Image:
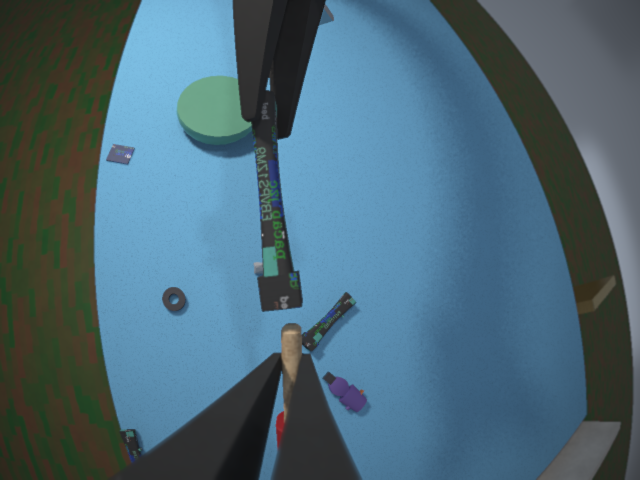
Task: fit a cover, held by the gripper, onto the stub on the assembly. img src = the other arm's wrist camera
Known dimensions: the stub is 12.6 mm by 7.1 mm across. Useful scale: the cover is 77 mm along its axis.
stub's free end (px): (291, 326)
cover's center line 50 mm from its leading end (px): (267, 165)
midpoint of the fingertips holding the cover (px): (267, 129)
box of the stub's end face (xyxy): [284, 322, 298, 329]
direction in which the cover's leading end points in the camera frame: [0.12, 0.99, -0.06]
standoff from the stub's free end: 7.4 mm
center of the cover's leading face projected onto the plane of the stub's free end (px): (284, 326)

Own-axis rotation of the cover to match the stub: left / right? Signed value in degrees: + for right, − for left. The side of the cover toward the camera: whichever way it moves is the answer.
+1

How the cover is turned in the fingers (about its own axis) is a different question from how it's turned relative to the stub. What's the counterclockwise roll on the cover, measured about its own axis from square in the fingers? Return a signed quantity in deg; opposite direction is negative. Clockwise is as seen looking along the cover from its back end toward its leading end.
+29

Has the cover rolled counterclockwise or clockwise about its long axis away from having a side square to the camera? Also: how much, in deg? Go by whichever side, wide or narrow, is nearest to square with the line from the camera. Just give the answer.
clockwise, 5°
